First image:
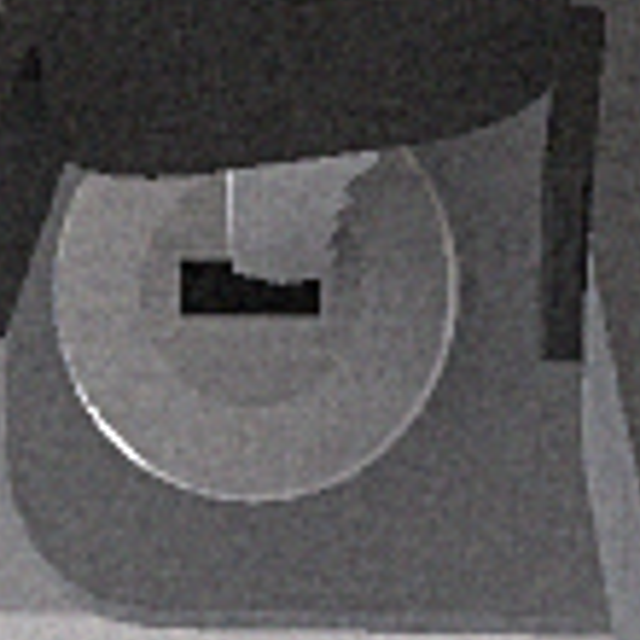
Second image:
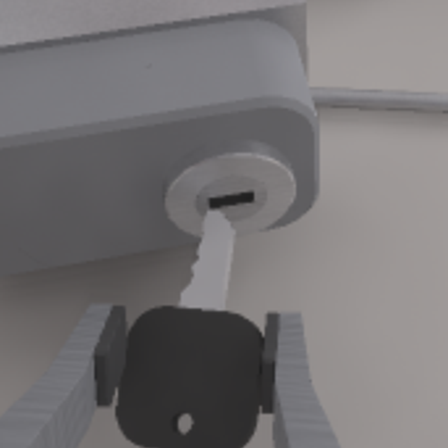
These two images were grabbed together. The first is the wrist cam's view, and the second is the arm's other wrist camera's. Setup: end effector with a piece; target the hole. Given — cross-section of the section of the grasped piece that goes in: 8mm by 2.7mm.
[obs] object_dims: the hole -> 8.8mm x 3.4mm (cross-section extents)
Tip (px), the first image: (299, 260)
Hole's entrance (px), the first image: (251, 288)
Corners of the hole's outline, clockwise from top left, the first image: (181, 259), (321, 259), (321, 317), (180, 317)
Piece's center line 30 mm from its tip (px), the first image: (305, 43)
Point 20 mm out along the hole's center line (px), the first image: (121, 296)
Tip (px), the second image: (215, 212)
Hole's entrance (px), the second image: (231, 199)
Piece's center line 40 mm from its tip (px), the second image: (185, 421)
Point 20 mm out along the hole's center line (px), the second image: (249, 285)
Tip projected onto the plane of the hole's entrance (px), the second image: (215, 208)
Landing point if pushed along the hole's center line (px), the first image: (304, 259)
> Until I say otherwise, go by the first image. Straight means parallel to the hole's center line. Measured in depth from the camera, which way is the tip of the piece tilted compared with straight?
Away from the camera
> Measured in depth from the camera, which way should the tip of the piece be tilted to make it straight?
Toward the camera
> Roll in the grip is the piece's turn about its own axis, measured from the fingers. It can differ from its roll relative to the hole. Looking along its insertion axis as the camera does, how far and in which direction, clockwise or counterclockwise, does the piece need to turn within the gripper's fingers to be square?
It needs to turn 13° clockwise in the fingers.
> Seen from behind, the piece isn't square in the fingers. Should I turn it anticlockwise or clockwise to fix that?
clockwise
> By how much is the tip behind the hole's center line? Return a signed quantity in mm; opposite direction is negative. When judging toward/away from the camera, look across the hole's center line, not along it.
-3.4
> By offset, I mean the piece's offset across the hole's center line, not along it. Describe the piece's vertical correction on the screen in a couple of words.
Move it down
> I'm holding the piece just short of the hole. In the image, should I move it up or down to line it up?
down
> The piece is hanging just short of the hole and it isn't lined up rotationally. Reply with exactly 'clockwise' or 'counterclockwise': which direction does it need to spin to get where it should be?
clockwise
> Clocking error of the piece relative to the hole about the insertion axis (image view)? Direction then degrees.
CCW 12 deg
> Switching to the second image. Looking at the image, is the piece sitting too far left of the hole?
Yes
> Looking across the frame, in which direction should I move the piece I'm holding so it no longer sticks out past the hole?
To the right.
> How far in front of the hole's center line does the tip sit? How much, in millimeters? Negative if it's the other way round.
-1.5
